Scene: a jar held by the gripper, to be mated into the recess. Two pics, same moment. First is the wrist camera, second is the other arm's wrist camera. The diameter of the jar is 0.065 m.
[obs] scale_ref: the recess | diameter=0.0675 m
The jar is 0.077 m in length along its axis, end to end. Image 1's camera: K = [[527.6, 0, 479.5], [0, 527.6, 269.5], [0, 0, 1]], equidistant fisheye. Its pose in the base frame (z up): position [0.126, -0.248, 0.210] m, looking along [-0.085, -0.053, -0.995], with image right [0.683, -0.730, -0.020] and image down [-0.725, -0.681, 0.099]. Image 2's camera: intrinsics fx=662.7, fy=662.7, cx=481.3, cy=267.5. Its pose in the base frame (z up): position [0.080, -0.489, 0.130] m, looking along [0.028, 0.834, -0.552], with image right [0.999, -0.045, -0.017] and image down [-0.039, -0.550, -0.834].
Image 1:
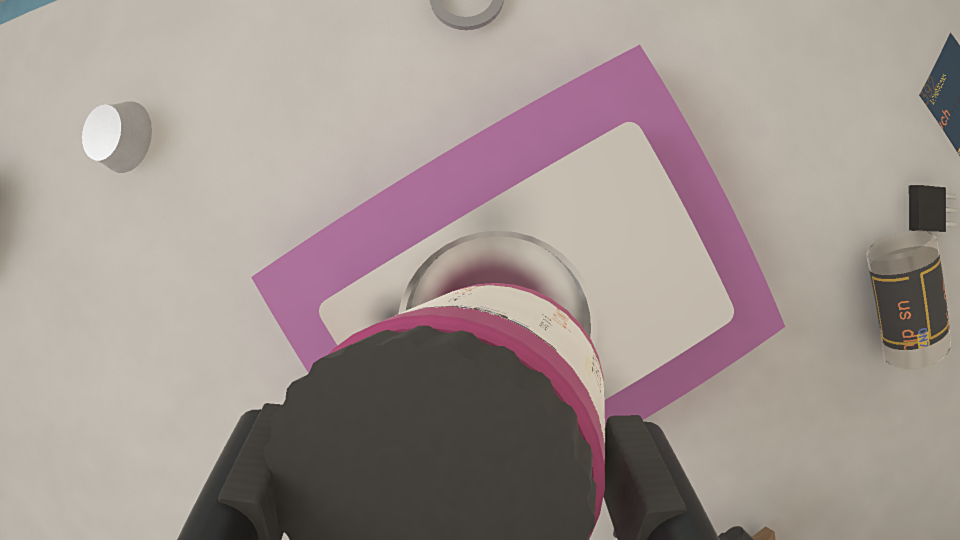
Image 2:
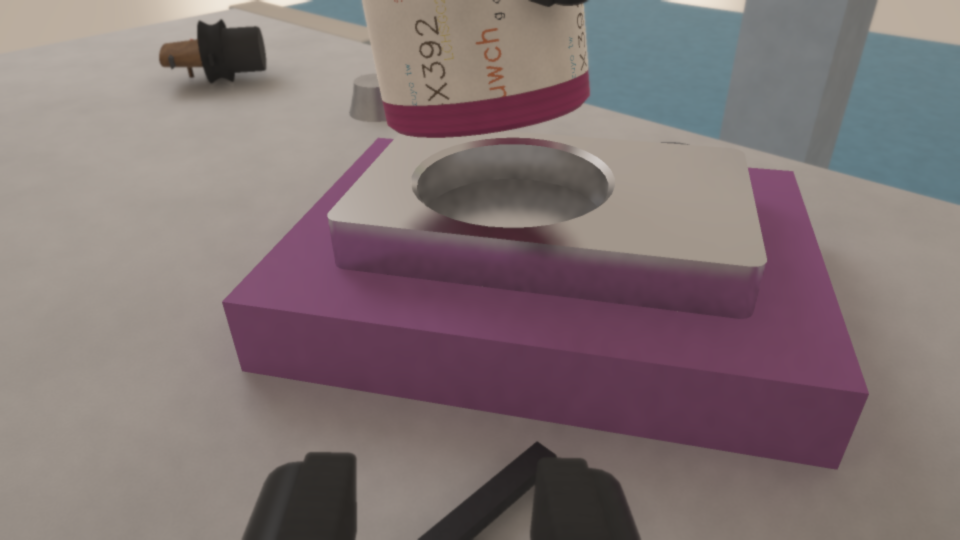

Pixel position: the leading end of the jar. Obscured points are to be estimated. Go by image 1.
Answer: [497, 387]
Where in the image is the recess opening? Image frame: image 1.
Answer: [497, 332]
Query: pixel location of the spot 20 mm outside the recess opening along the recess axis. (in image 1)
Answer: [498, 346]
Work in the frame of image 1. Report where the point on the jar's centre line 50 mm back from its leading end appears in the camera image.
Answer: [454, 451]
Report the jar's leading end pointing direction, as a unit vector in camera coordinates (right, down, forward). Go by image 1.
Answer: [0.22, -0.07, 0.97]
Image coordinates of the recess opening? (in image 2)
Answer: [512, 176]
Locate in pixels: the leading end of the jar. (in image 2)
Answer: [488, 111]
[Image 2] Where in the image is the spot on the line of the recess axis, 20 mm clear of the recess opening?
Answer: [512, 122]
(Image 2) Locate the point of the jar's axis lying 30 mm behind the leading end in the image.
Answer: [474, 12]
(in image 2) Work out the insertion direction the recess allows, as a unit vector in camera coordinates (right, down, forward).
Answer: [0.02, 0.83, 0.55]
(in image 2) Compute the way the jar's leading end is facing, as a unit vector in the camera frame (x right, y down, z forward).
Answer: [0.14, 0.90, 0.41]
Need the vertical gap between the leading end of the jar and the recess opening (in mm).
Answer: 27 mm
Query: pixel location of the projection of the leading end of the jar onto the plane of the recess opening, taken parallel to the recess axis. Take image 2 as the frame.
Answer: [489, 187]
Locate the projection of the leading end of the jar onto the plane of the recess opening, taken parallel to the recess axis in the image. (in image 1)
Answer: [496, 363]
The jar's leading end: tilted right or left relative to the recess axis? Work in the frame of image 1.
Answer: Right
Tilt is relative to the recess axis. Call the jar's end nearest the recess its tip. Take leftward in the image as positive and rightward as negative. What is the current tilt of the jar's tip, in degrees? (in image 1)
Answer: -12°
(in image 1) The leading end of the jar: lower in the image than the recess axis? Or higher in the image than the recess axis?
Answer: Lower
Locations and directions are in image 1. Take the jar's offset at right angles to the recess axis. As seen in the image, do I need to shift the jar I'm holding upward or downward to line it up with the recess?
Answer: upward
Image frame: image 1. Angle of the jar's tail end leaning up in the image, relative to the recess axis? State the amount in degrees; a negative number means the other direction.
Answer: 1
